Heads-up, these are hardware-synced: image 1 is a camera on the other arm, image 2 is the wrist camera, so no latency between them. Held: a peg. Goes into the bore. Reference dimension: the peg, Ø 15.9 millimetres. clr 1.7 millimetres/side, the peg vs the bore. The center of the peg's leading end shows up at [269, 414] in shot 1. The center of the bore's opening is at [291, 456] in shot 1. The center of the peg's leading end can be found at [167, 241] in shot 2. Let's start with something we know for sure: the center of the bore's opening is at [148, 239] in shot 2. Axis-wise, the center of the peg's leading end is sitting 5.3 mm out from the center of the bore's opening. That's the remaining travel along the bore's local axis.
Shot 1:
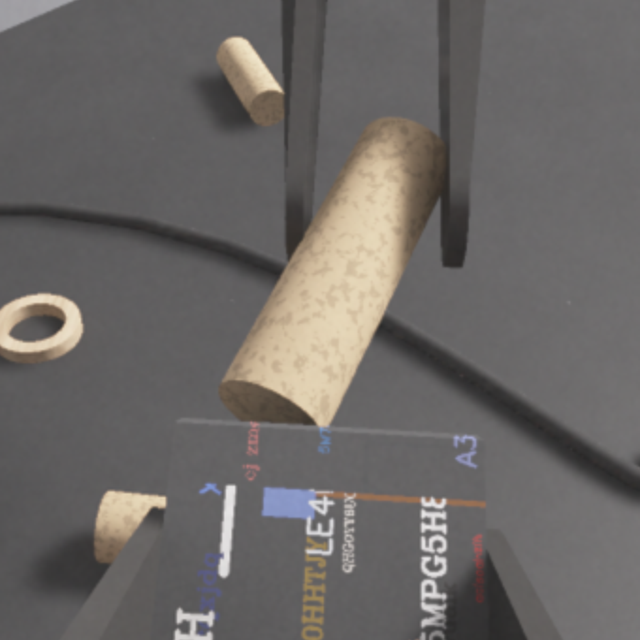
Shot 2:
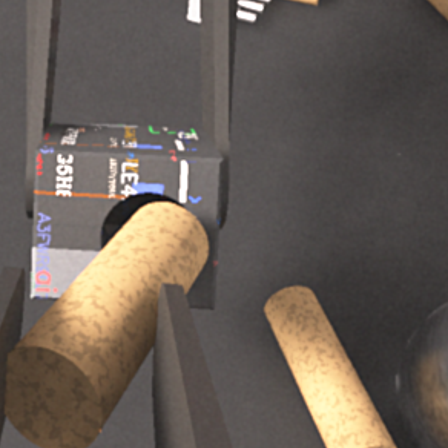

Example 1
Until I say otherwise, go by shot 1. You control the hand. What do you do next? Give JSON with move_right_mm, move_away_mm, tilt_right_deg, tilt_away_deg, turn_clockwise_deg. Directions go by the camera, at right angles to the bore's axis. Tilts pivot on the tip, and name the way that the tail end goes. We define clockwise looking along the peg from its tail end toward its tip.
{"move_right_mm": 3.4, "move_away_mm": 1.3, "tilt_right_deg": -22, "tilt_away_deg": -9, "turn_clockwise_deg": 0}
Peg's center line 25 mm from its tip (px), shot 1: [341, 277]
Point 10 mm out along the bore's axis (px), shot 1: [296, 386]
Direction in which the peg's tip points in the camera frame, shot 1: [-0.44, 0.76, -0.49]
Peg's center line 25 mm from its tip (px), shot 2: [120, 304]
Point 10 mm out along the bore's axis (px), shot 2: [150, 255]
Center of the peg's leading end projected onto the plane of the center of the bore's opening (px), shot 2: [165, 233]
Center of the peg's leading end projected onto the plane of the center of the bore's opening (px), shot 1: [266, 452]
